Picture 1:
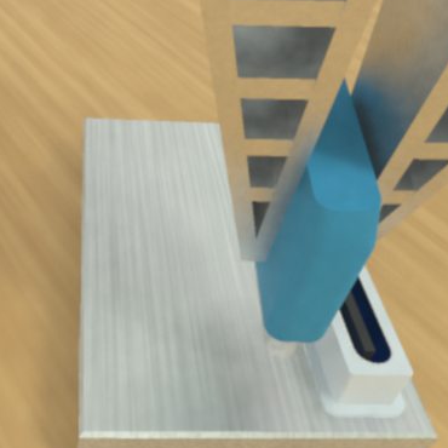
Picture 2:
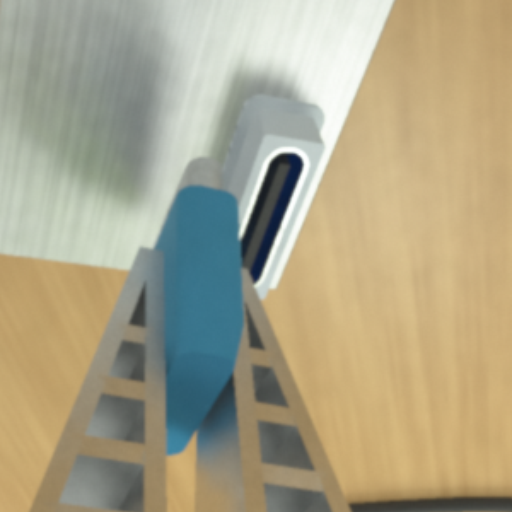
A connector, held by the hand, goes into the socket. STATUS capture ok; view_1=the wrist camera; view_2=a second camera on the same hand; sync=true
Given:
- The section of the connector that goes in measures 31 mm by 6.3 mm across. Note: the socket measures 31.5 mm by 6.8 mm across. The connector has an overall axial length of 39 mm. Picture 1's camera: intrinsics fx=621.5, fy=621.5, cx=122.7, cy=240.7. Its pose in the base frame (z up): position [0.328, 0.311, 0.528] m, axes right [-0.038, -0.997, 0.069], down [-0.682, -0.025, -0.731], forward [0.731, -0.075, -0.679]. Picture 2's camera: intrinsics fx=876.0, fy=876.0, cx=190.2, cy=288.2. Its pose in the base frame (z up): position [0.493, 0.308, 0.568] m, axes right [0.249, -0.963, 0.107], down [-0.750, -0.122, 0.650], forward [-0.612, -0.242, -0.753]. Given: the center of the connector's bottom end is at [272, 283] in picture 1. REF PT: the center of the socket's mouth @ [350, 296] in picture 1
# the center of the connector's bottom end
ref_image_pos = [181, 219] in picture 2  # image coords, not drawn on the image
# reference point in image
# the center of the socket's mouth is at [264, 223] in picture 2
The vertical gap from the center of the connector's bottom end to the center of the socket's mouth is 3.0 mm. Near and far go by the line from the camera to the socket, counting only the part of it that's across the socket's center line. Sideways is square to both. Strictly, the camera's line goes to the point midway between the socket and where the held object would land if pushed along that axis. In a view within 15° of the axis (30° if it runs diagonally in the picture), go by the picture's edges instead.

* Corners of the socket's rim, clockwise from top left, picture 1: [312, 241], [344, 242], [396, 362], [358, 362]
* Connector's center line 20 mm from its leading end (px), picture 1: [298, 217]
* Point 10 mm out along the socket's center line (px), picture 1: [368, 259]
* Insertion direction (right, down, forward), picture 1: [-0.07, 0.73, 0.68]
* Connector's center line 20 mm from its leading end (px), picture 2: [181, 308]
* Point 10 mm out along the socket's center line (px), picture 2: [274, 257]
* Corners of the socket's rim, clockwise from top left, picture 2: [272, 148], [310, 155], [257, 289], [223, 284]
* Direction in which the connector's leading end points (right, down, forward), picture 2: [0.00, -0.77, 0.64]
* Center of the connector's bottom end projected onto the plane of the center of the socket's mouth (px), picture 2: [180, 210]
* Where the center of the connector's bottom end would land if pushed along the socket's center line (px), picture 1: [269, 294]
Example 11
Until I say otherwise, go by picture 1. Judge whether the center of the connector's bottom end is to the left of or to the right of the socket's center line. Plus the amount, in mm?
14 mm left
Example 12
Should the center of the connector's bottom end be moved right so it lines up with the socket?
Yes
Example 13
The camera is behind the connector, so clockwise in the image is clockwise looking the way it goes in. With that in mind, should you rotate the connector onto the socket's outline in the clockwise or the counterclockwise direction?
Rotate it in the counterclockwise direction.
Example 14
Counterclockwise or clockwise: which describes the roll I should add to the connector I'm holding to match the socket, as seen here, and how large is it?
Counterclockwise, 3°.
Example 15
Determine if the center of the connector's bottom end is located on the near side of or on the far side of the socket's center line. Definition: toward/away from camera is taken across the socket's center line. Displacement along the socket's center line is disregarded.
Near side
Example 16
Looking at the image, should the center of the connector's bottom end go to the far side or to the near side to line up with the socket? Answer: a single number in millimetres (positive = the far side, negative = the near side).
8
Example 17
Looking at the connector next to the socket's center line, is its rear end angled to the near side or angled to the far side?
Near side
